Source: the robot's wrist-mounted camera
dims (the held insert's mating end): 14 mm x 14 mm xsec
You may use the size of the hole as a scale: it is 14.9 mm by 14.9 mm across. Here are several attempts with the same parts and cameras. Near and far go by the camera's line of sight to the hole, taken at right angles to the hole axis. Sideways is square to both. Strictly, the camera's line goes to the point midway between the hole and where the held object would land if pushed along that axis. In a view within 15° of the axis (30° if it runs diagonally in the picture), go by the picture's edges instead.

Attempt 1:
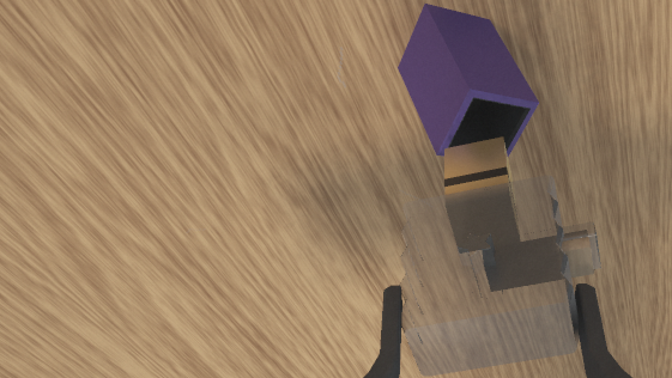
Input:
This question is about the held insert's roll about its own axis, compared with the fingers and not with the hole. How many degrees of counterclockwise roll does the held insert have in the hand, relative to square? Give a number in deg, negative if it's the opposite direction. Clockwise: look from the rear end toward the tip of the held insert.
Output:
+13

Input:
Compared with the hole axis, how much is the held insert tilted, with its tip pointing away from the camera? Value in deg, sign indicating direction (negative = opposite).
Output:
+13

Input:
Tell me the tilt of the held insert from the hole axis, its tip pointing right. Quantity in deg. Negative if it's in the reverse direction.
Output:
+12
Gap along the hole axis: 9 mm

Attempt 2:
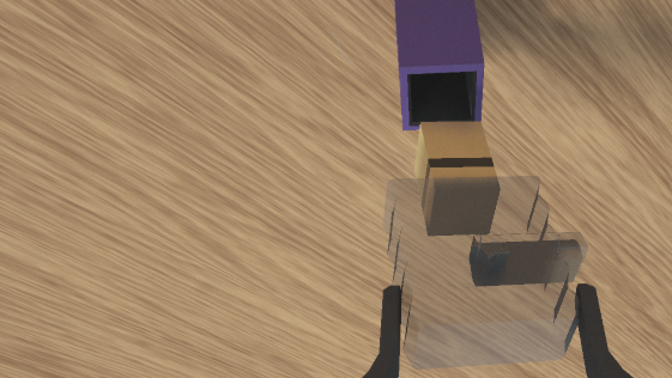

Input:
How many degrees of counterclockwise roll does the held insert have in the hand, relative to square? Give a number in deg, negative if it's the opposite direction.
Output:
-7

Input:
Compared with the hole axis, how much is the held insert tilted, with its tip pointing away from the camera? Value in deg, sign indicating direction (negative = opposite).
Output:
+2

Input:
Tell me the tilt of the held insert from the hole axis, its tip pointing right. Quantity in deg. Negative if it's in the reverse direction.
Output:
-5

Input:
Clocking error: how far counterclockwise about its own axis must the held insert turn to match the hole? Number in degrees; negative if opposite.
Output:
+7
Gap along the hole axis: 15 mm

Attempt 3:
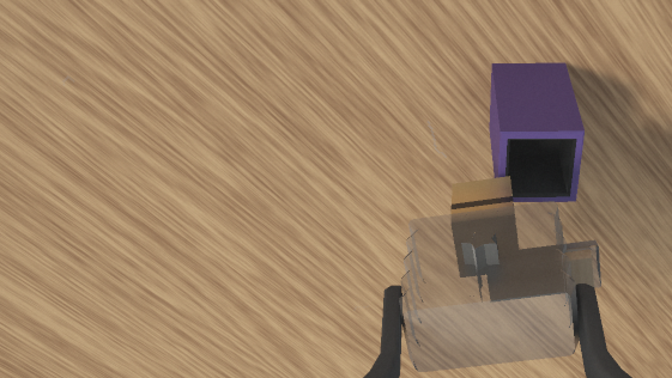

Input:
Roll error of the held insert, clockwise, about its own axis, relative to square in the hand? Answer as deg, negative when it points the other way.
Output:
-9

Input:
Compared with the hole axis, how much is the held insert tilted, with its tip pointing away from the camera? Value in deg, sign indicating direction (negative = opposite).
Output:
+10

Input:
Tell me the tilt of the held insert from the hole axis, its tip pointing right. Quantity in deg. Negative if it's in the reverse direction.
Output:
0

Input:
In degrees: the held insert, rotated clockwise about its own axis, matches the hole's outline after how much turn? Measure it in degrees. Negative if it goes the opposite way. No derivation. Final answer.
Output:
+9
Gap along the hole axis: 3 mm

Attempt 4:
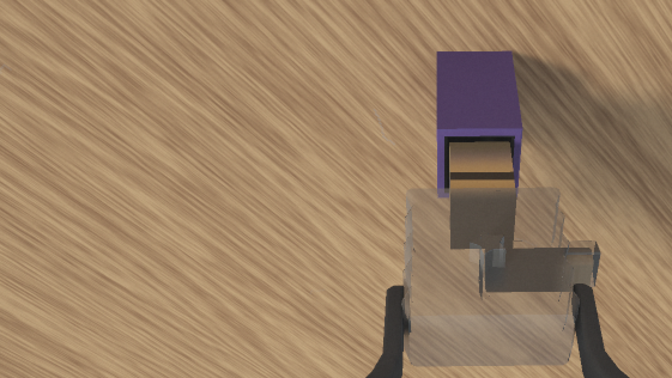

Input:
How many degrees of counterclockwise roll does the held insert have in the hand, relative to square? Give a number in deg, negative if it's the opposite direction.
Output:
0

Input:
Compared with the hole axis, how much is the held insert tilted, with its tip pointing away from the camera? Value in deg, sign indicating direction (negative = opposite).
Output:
0

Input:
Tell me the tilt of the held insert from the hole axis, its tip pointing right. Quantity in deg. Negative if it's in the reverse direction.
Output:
0

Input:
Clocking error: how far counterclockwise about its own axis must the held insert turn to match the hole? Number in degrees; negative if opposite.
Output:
0
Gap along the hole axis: 0 mm

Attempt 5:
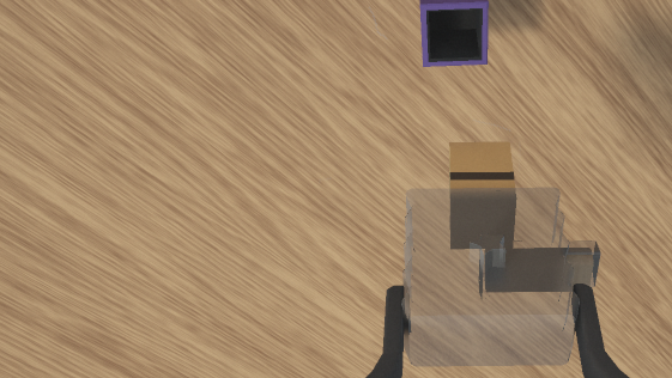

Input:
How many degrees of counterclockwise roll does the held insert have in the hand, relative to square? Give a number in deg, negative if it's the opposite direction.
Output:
0

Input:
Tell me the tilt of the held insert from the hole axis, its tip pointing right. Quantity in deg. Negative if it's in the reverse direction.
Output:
+1

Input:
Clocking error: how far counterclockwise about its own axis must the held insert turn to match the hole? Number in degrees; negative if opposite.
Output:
+1
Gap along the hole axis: 67 mm

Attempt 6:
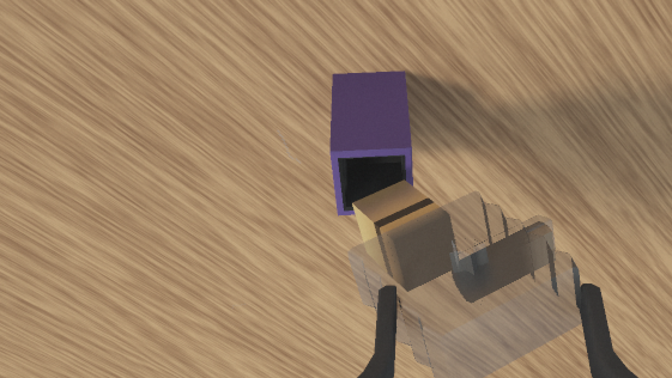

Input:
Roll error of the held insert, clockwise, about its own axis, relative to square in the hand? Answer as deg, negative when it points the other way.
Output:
-12

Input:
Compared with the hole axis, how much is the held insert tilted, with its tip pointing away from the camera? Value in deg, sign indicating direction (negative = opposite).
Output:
+14

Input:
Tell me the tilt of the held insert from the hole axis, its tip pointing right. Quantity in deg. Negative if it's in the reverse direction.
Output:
-25

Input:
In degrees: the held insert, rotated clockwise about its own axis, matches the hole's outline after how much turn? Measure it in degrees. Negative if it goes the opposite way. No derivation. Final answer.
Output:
+8
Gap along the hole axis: 12 mm

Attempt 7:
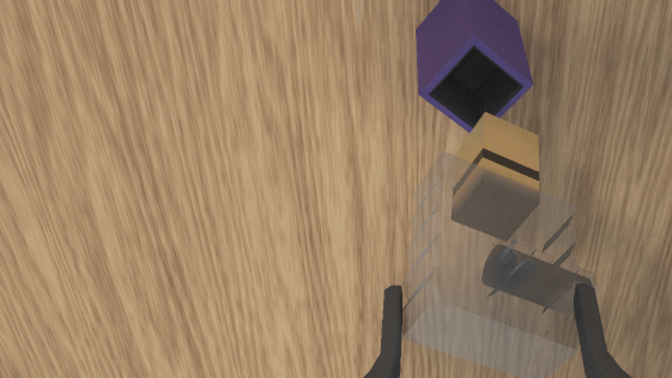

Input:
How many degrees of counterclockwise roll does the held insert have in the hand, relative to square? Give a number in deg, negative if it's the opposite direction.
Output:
-27

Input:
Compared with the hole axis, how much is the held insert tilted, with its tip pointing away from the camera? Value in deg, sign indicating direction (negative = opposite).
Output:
-9

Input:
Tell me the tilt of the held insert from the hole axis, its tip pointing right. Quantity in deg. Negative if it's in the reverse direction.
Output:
+8

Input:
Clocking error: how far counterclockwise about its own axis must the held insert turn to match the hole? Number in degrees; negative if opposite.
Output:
-14
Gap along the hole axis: 15 mm

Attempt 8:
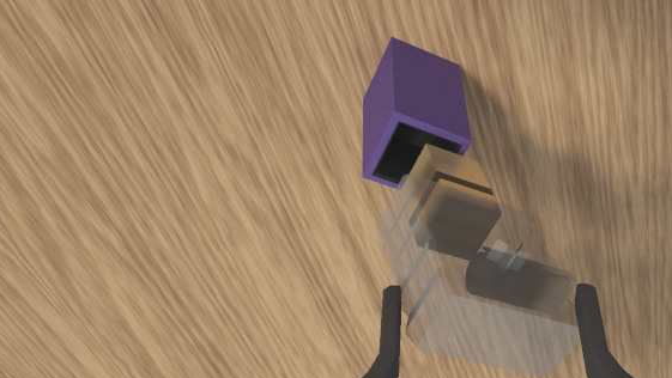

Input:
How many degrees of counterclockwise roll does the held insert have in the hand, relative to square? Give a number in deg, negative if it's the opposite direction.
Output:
-28

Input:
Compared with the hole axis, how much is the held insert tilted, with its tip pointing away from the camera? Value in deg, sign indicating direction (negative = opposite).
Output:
+1

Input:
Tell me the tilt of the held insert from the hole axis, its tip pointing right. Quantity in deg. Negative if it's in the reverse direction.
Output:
-9

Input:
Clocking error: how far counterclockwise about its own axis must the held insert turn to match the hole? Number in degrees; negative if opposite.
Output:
+2
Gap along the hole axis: 3 mm
